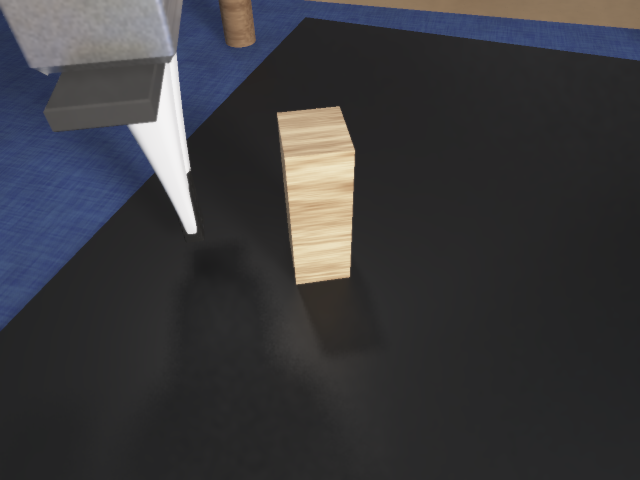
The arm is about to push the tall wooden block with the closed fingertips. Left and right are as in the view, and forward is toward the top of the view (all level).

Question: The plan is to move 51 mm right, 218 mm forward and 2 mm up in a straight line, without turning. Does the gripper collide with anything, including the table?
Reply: No.
